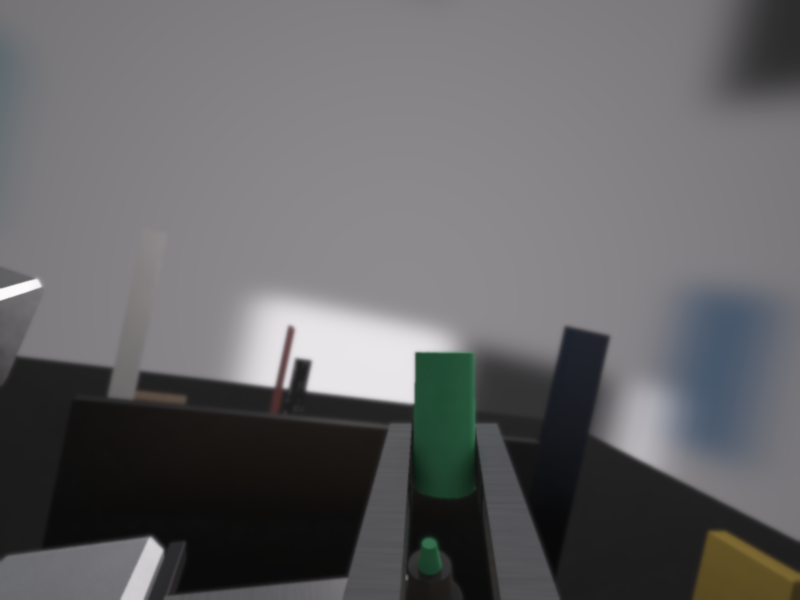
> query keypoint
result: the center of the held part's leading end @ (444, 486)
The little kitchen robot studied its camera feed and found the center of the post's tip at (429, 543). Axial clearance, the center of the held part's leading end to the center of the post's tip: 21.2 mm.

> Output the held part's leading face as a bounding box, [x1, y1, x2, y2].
[413, 476, 475, 498]
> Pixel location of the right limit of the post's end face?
(436, 543)
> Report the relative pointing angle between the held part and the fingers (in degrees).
118°
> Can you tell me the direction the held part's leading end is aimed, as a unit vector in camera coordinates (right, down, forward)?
[-0.01, 0.99, -0.10]
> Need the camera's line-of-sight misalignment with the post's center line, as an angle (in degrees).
50°
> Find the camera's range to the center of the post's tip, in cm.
15.4 cm
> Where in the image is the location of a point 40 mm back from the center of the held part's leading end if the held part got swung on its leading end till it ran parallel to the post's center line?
(442, 361)
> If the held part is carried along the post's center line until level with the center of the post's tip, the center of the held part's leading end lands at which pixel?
(444, 548)
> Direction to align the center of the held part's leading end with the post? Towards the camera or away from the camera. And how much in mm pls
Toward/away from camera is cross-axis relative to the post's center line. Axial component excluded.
away, 2 mm
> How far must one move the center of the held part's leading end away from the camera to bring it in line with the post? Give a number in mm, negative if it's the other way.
2
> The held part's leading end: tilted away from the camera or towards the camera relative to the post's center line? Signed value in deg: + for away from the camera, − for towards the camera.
-15
